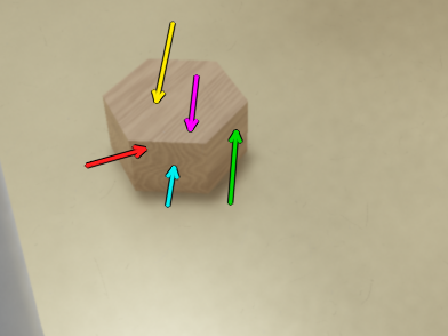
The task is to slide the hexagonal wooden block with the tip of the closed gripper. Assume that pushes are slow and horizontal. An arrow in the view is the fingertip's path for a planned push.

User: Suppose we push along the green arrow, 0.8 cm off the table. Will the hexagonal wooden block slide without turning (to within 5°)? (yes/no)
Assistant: no
